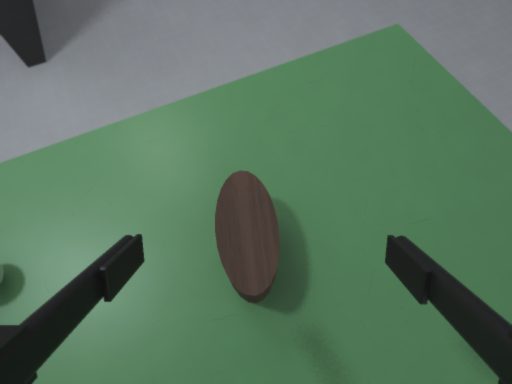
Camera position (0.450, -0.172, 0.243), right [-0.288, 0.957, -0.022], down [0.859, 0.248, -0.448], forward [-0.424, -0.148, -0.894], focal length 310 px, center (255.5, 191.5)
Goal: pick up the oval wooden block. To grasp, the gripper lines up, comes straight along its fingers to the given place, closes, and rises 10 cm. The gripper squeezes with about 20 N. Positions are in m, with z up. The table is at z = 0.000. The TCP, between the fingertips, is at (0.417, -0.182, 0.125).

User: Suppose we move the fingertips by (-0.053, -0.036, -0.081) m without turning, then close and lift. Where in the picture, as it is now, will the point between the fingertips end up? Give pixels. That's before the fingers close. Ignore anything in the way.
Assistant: (235, 197)

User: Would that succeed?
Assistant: No.

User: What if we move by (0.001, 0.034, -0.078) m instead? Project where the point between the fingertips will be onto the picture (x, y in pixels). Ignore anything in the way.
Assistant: (317, 303)

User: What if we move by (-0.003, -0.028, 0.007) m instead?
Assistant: (196, 216)

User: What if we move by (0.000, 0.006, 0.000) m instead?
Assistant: (279, 251)

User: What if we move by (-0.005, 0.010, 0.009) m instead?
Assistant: (294, 236)

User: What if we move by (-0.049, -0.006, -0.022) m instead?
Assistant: (278, 169)

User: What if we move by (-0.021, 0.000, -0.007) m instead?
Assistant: (276, 208)

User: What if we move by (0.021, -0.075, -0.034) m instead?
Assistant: (106, 265)

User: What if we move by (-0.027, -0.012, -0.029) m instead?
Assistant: (255, 208)
